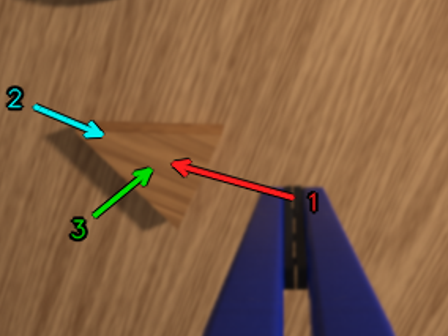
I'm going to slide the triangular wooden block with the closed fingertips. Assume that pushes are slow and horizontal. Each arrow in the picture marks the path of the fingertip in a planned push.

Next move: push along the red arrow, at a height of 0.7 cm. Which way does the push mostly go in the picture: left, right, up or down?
left

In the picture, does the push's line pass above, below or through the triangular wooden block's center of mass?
Through it

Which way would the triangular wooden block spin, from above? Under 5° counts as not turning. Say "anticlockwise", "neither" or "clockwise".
neither
